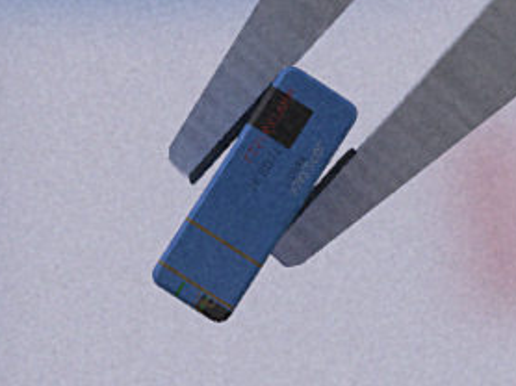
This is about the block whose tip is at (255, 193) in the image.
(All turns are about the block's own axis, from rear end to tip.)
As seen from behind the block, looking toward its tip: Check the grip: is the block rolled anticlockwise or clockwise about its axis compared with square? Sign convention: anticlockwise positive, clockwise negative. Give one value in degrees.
-9
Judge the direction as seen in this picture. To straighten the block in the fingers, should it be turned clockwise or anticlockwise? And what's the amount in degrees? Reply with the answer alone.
Clockwise, 9°
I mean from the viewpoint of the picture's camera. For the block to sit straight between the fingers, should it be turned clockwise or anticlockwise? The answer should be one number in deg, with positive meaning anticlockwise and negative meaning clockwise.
-9
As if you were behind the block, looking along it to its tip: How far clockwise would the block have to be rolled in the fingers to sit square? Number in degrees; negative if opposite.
-9
